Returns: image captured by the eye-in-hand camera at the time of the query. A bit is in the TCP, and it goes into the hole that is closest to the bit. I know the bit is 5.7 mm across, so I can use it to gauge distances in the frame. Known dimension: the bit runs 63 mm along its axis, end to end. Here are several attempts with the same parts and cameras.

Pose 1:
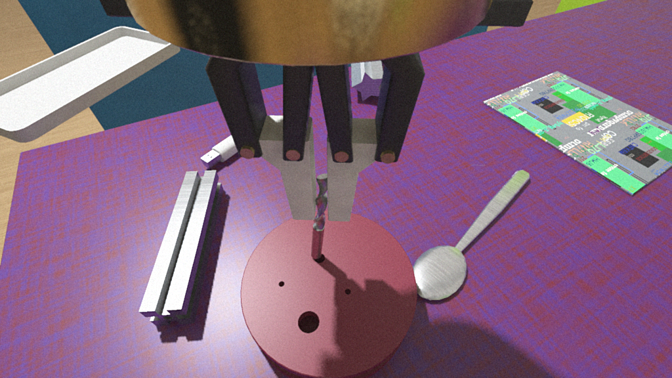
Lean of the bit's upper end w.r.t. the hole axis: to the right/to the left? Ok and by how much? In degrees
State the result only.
5° right
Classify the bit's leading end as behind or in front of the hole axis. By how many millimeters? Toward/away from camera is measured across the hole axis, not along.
1.5 mm behind
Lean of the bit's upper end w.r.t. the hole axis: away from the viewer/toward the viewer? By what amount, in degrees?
1° toward
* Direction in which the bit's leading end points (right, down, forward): [-0.09, 0.65, 0.75]
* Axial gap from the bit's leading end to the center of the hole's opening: 1.1 mm

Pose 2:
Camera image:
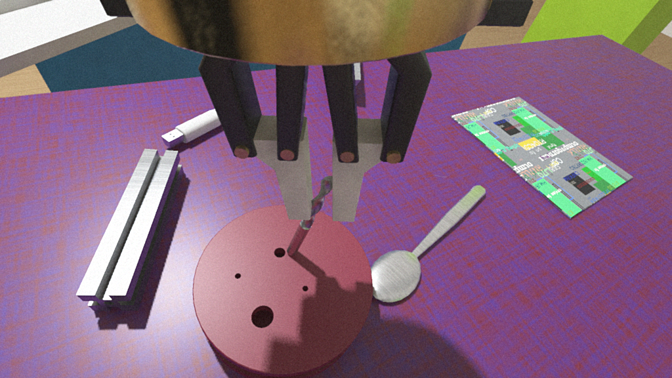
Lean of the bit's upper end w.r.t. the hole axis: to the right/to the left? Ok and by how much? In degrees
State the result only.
10° right
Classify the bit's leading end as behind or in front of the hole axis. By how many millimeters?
0.9 mm behind
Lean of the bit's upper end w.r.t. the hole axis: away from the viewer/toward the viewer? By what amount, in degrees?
1° toward
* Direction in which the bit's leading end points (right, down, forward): [-0.34, 0.61, 0.72]
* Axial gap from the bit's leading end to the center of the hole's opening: 0.6 mm
